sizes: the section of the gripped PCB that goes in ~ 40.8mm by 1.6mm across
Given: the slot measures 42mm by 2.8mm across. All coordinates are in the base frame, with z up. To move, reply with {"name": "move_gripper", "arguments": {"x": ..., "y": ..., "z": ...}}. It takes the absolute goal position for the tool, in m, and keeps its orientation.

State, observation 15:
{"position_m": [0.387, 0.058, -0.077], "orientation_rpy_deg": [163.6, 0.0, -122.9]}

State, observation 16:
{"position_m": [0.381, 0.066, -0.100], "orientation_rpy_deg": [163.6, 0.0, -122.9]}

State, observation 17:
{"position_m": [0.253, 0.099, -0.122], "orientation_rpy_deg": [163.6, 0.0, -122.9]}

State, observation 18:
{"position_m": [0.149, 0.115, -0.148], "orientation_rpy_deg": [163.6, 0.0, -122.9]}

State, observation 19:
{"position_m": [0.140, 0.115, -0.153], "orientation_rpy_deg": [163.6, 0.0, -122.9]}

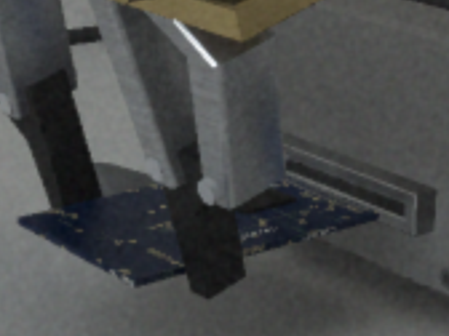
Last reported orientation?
[163.6, 0.0, -122.9]
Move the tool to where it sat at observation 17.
{"name": "move_gripper", "arguments": {"x": 0.253, "y": 0.099, "z": -0.122}}
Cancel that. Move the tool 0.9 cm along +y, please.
{"name": "move_gripper", "arguments": {"x": 0.140, "y": 0.124, "z": -0.153}}
